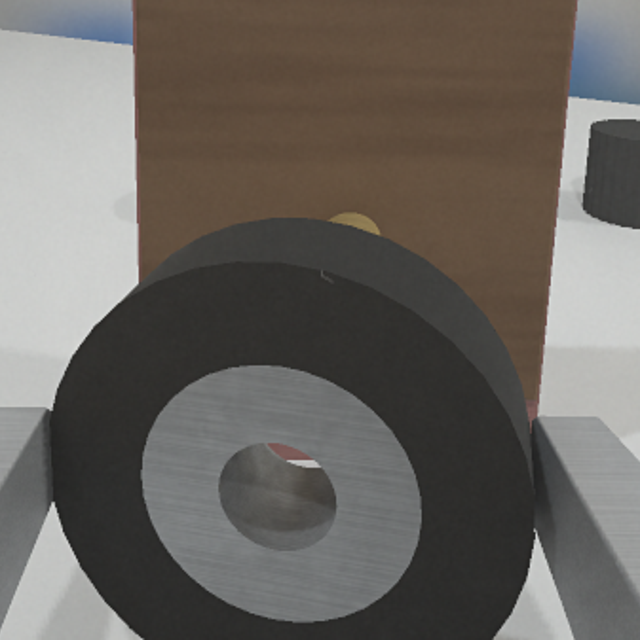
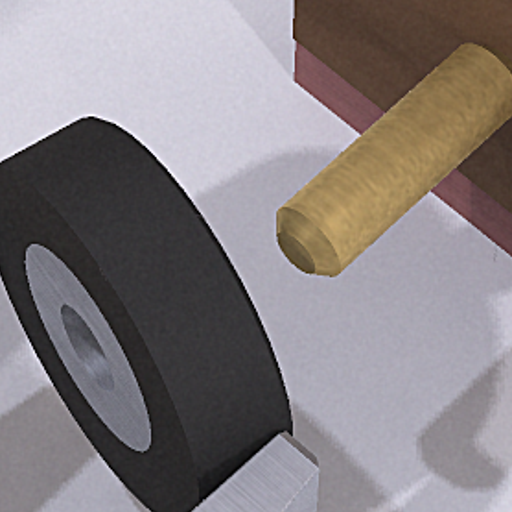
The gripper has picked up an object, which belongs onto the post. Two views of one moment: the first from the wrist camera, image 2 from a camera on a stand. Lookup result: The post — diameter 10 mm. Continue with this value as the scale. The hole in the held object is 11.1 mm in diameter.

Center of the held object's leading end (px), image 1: x=307, y=420
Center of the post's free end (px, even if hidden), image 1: x=364, y=343
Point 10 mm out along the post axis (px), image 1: x=371, y=388
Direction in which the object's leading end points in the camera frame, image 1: [0.21, -0.21, 0.96]
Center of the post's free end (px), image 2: x=296, y=253
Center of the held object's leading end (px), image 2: x=183, y=293
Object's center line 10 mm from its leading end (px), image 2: x=108, y=336
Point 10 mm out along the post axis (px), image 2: x=234, y=309
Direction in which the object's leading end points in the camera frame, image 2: [0.83, -0.46, 0.31]
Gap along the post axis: 11 mm
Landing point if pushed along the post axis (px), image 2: x=252, y=232
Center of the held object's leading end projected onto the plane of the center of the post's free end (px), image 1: x=306, y=367
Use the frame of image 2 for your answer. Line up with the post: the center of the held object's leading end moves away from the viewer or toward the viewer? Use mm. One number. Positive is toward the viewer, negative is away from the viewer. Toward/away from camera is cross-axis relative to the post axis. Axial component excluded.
6
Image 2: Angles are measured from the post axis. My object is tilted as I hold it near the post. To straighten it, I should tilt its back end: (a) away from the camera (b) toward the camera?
b
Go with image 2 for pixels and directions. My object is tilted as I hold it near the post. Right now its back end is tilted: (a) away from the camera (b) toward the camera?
a
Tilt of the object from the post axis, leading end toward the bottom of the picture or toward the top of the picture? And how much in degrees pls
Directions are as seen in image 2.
Down, 11.9 deg
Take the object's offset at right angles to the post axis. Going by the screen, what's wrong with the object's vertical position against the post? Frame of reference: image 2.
It's high
